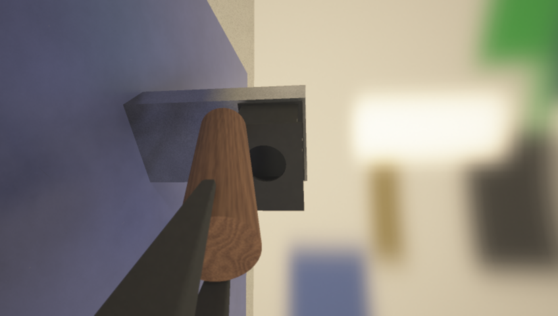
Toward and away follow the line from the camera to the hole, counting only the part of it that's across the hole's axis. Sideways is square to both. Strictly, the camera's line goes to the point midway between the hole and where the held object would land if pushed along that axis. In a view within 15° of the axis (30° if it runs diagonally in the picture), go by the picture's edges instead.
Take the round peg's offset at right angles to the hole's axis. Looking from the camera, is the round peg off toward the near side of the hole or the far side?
Near side
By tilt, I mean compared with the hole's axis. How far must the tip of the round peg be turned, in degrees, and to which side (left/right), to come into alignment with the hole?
11 degrees, right
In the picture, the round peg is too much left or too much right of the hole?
Too much left
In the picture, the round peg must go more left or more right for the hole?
More right
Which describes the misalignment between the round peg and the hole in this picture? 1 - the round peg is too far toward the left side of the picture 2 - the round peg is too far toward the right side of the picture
1
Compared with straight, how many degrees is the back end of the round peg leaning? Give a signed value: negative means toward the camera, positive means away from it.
-7°
